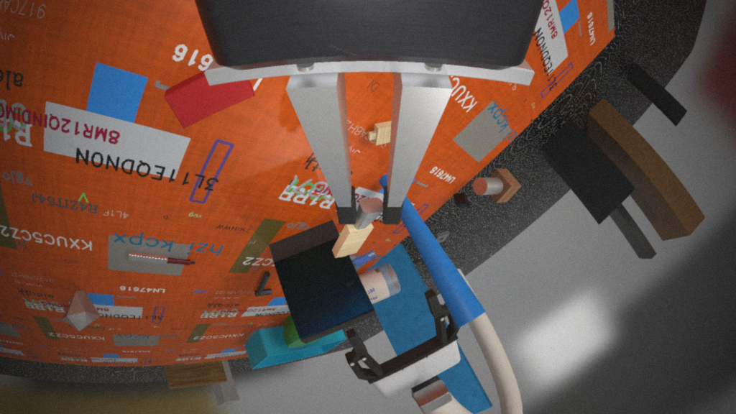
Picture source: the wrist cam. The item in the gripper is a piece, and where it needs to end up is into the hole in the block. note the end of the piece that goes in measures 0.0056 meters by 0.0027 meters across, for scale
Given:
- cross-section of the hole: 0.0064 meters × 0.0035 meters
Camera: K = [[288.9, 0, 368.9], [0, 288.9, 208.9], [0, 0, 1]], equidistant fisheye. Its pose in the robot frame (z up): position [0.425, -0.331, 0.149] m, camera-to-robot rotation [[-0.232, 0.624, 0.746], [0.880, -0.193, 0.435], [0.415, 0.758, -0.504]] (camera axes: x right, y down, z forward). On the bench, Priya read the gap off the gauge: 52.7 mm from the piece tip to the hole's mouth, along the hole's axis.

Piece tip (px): (342, 255)
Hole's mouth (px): (349, 283)
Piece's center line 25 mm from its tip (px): (353, 236)
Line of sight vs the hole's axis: 19 deg
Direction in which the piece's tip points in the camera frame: [-0.35, 0.58, 0.73]
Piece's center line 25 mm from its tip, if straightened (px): (338, 238)
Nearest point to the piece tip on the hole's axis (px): (343, 258)
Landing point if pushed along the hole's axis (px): (348, 280)
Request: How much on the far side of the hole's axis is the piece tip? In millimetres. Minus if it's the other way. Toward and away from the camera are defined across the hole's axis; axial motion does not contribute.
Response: 2.8
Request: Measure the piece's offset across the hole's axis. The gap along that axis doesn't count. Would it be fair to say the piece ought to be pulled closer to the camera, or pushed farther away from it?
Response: pulled
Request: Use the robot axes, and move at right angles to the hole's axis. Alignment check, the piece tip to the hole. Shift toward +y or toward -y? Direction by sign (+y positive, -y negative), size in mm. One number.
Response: 0.0
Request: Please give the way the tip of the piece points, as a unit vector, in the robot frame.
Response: [0.99, -0.10, -0.08]
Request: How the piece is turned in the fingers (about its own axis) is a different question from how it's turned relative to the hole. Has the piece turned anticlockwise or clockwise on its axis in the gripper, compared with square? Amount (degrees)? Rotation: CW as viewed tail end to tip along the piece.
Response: Hard to tell from this view: probably between 1 deg anticlockwise and 39 deg anticlockwise. I'd look again from closer, or from another side.
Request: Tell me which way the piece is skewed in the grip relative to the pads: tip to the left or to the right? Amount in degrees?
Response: 21 deg left
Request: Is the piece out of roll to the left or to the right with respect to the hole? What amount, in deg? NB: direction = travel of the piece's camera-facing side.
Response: Can't tell exactly from this view: probably between 28 deg left and 10 deg right. I'd look again from closer, or from another side.
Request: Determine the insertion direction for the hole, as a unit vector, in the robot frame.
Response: [0.96, 0.27, 0.00]
